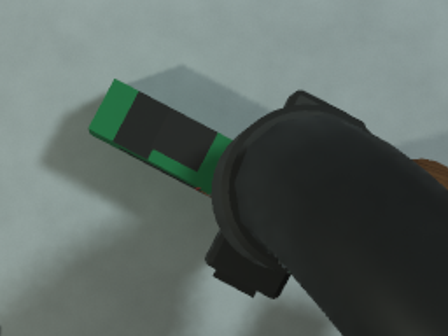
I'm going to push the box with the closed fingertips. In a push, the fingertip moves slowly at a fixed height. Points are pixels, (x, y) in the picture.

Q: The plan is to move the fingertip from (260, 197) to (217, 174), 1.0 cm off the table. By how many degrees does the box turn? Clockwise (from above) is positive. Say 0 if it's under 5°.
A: 0
